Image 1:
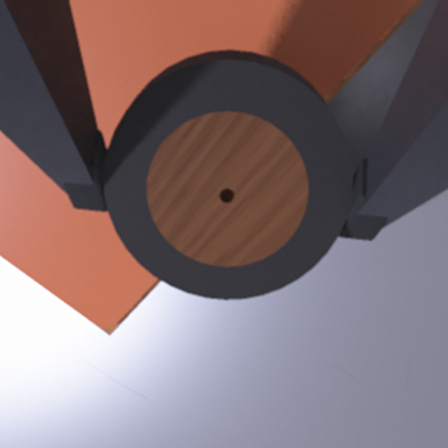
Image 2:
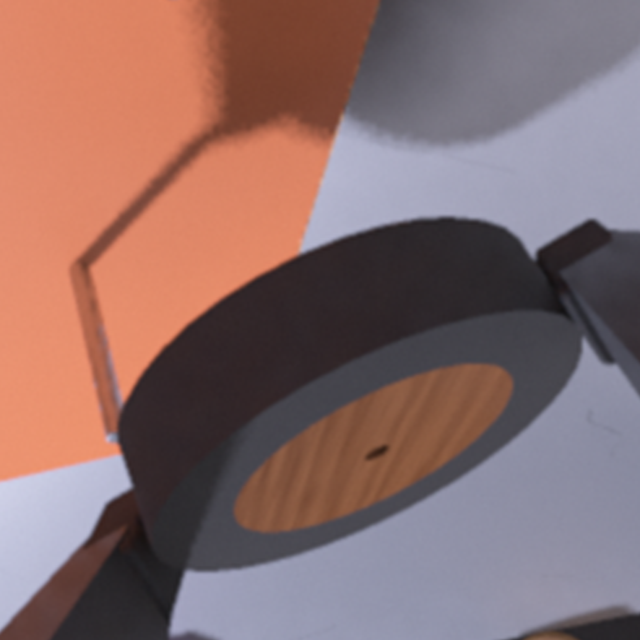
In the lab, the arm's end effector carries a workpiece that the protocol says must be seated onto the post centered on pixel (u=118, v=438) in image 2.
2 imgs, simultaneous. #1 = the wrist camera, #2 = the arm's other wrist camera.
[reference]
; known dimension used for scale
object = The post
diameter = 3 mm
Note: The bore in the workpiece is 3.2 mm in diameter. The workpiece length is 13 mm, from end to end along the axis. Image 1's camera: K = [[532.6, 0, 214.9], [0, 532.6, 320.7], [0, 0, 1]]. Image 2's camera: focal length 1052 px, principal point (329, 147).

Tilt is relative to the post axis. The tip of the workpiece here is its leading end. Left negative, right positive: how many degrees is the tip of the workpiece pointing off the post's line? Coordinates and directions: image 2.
-5°
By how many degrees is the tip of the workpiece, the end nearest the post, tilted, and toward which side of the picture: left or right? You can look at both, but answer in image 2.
5° to the left
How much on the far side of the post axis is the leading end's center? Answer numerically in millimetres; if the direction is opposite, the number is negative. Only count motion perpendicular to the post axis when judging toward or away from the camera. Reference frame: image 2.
-9
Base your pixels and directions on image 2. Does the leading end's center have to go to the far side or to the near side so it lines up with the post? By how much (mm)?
Far side, 9 mm
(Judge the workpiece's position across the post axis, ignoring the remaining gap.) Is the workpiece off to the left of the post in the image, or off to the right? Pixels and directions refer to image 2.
It's off to the right.
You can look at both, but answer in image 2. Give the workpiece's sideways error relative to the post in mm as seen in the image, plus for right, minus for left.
+27 mm
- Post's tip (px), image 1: (111, 152)
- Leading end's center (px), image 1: (228, 174)
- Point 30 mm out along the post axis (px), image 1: (66, 195)
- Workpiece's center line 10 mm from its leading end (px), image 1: (227, 190)
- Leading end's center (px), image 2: (330, 355)
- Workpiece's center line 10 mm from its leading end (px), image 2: (366, 429)
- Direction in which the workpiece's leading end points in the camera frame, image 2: [-0.41, -0.73, 0.55]
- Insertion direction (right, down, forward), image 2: [-0.32, -0.75, 0.57]
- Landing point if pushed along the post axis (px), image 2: (323, 336)
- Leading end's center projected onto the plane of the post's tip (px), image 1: (229, 171)
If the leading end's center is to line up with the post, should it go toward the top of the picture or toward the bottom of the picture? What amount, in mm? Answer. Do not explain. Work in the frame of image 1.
Up, 3 mm
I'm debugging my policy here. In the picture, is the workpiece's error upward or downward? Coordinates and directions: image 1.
Downward
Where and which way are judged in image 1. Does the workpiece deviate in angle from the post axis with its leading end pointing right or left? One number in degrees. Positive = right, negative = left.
-5
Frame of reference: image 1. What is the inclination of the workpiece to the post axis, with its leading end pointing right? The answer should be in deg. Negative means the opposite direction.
-5
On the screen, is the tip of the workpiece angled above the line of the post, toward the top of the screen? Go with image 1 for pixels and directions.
Yes
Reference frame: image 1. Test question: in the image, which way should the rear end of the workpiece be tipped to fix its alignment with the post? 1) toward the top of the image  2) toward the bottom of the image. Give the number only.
1
